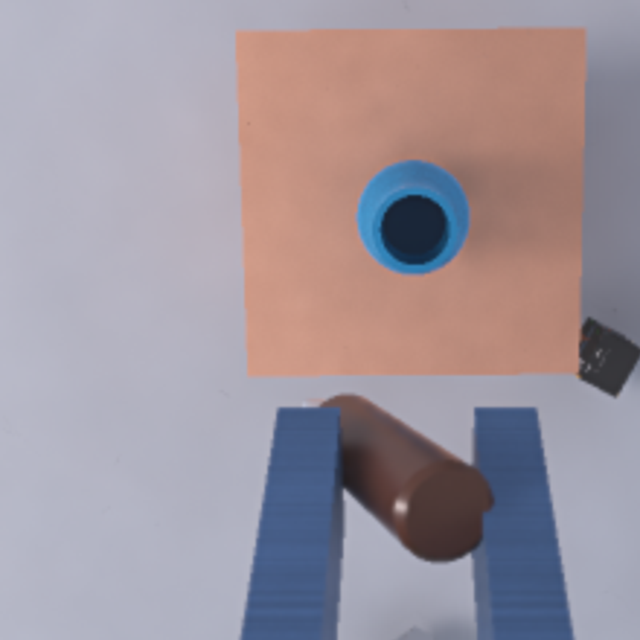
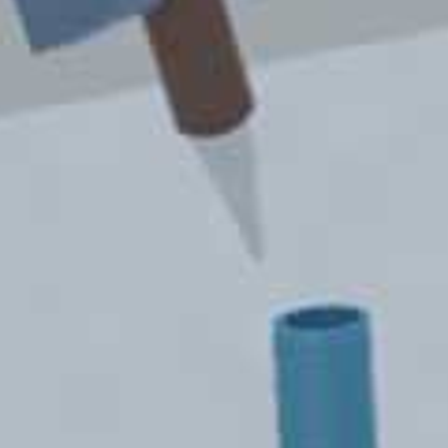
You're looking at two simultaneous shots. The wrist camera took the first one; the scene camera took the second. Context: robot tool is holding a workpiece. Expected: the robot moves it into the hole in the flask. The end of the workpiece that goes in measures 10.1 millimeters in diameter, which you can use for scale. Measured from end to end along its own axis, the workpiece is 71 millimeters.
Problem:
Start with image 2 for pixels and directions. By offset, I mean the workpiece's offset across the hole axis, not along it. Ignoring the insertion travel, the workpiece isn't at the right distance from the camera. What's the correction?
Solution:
Bring it closer to the camera.
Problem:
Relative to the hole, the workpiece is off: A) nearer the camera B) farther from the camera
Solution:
B
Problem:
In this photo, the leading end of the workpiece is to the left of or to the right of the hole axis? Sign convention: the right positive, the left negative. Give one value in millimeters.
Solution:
-8.7
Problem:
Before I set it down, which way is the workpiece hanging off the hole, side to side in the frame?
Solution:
Left
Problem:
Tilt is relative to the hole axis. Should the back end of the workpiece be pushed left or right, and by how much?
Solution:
Right, 12°
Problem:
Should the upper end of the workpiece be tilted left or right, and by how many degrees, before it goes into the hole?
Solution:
Right, 12 degrees
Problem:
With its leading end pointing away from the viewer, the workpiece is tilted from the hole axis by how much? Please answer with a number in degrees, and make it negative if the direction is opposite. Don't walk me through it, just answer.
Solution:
13
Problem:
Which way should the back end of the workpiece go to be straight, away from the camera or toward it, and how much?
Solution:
Away from the camera, 13 degrees.
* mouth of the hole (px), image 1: [415, 230]
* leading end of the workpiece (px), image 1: [308, 403]
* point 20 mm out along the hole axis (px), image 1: [415, 236]
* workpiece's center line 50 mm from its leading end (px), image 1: [394, 471]
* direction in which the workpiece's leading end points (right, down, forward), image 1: [-0.31, -0.19, 0.93]
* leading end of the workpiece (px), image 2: [259, 257]
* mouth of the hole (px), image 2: [321, 318]
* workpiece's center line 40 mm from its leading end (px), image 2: [189, 30]
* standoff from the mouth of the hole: 0.5 mm
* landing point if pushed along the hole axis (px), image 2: [259, 260]
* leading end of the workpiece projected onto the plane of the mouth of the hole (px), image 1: [308, 403]
